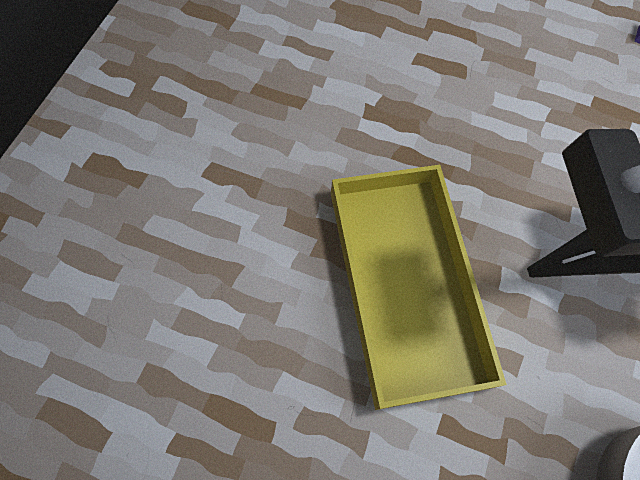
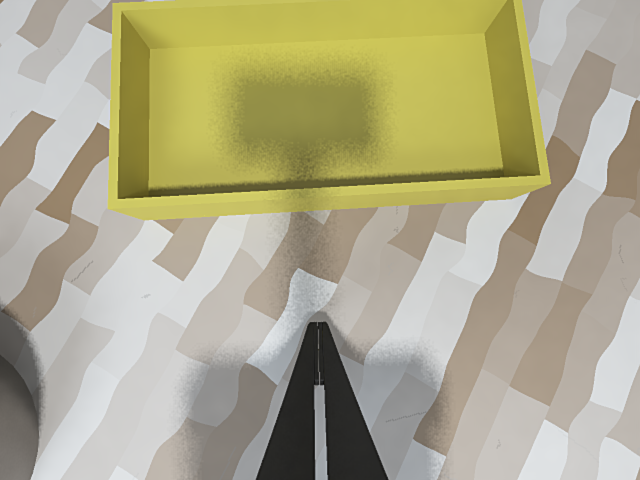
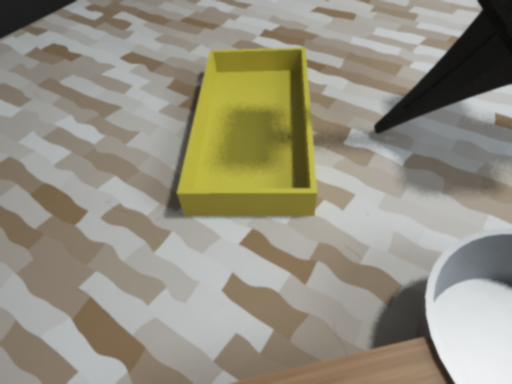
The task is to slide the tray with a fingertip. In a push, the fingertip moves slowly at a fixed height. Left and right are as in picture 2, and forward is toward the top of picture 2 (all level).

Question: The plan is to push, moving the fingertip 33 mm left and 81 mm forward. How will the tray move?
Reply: It slides, and turns clockwise by about 15° (seen from above).

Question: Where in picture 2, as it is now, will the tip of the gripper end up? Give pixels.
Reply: [251, 158]
